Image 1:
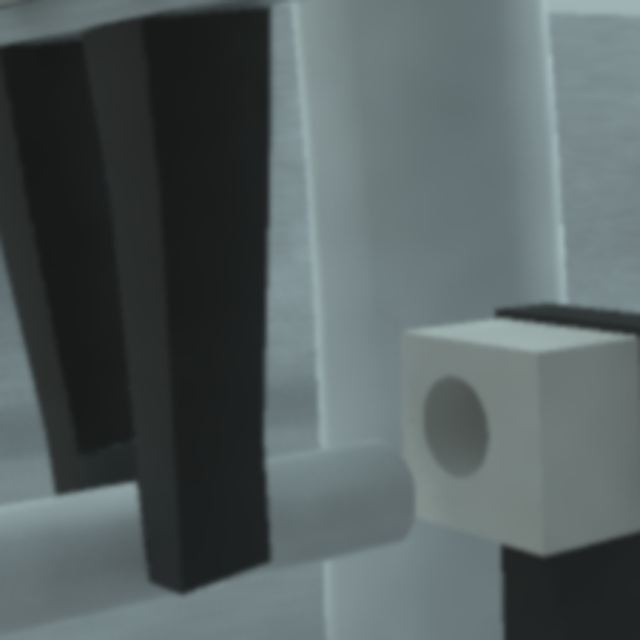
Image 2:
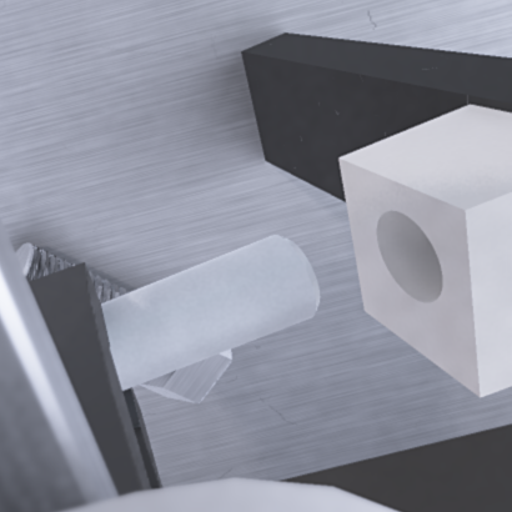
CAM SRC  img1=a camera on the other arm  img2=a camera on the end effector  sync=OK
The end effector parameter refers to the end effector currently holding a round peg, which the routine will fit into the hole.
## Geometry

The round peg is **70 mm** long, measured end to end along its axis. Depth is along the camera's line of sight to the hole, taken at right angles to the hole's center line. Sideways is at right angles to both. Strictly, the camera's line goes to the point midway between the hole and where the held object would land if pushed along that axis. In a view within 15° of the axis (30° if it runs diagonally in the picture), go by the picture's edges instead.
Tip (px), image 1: (390, 490)
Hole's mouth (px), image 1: (455, 426)
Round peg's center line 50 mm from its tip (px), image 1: (99, 551)
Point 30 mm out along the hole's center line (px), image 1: (303, 453)
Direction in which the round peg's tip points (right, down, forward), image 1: [0.79, 0.06, 0.61]
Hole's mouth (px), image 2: (407, 256)
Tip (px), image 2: (299, 273)
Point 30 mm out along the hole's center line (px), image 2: (227, 327)
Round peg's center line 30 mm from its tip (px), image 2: (135, 337)
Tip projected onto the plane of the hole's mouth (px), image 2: (378, 242)
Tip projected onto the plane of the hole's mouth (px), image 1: (458, 476)
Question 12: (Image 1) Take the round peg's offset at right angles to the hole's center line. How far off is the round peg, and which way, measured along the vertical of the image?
7.5 mm toward the bottom
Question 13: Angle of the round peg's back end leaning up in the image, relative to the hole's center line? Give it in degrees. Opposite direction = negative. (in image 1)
0
